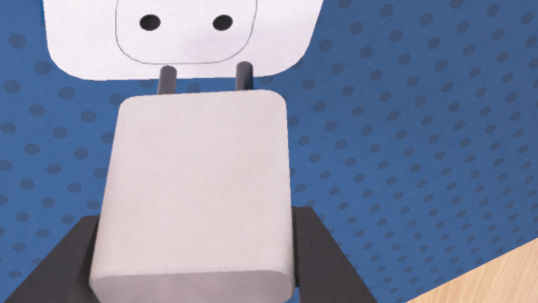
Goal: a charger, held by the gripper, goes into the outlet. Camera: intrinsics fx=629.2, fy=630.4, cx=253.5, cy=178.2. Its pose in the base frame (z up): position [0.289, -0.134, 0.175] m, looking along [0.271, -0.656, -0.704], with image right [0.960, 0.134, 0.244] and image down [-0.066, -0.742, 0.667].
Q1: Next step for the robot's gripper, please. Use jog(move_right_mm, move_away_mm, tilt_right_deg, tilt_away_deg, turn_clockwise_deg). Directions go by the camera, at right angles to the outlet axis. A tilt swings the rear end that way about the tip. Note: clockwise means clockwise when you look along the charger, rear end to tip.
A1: jog(-2.2, -2.6, 12, 4, 14)
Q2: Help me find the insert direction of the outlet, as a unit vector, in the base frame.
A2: [0.00, 0.20, -0.98]
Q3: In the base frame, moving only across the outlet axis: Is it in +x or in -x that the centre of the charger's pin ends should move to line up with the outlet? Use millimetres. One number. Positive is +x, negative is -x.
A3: -2.8
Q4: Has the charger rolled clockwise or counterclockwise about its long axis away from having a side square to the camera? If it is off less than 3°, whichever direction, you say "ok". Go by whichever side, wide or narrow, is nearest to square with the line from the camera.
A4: Counterclockwise
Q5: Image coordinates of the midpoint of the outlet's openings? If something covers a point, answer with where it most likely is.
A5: [186, 22]
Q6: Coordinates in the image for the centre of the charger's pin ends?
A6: [206, 68]
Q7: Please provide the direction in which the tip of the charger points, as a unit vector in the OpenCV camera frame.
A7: [0.00, -0.79, 0.61]
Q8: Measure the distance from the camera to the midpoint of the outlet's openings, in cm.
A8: 16.8 cm
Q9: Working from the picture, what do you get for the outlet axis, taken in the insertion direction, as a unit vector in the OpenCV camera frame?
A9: [-0.21, -0.80, 0.56]
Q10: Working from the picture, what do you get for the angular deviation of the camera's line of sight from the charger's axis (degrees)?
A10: 42°
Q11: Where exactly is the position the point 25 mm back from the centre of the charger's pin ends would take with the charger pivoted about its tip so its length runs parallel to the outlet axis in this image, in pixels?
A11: [225, 145]
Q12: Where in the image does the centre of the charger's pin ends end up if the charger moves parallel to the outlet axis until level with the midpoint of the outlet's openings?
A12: [196, 28]
